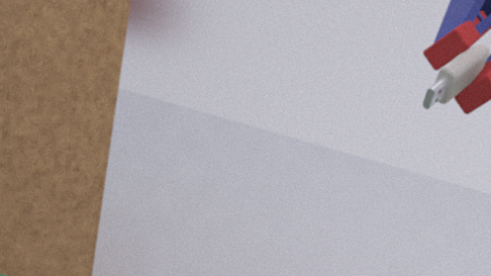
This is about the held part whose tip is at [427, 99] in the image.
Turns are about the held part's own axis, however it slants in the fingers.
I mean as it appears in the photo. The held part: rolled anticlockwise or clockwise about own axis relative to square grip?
anticlockwise

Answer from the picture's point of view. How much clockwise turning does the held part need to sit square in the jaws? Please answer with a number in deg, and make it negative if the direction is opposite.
26

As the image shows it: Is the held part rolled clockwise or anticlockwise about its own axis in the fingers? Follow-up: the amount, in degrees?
26° anticlockwise

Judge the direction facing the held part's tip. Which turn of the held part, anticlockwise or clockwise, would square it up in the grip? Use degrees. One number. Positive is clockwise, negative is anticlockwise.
26
